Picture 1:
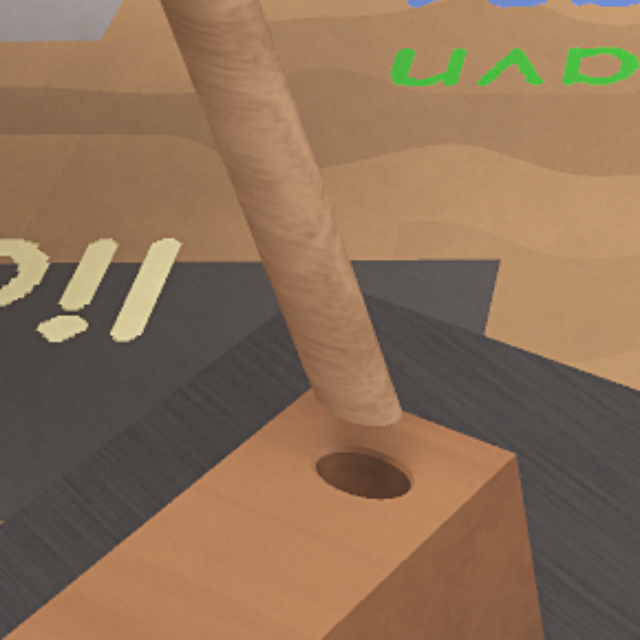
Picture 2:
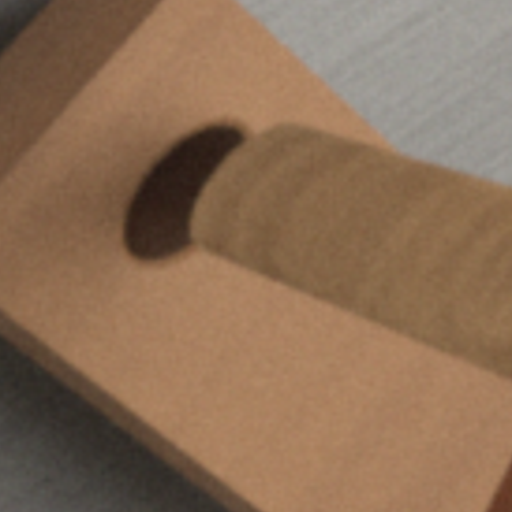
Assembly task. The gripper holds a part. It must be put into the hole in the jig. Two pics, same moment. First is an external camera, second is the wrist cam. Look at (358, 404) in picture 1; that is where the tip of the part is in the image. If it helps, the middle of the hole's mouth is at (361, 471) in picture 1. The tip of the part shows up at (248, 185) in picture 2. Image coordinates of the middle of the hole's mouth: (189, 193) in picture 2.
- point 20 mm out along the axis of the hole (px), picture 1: (330, 330)
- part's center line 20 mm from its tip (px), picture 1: (308, 267)
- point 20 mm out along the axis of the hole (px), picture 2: (281, 214)
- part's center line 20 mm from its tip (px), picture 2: (383, 233)
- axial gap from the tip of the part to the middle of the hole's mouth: 10.5 mm
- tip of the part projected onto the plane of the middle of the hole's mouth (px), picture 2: (202, 175)
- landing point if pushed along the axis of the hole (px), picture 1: (374, 475)

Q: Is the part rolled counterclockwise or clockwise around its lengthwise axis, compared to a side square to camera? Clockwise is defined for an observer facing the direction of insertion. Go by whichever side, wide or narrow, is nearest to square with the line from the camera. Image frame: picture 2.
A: clockwise

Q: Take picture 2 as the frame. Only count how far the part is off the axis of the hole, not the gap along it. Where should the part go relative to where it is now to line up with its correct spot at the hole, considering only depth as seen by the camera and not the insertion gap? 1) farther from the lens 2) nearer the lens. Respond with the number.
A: 2

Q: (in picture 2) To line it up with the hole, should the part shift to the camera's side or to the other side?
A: the camera's side

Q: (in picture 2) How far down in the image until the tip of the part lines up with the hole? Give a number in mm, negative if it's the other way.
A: +1.5

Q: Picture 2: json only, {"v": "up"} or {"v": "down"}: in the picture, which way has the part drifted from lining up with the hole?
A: {"v": "up"}

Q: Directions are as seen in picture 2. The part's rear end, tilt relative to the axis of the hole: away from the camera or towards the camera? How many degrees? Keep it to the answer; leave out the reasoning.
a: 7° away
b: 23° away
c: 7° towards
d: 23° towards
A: a

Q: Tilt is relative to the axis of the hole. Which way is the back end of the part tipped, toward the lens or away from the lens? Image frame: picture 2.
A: Away from the lens

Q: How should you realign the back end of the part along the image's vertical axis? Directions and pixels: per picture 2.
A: Tilt it up

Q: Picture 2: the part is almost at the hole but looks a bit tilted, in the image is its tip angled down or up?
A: its tip is angled up.

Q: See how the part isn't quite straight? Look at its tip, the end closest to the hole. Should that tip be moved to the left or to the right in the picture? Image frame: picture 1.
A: Left

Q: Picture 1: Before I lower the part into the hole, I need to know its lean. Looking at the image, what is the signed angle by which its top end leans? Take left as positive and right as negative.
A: 6°
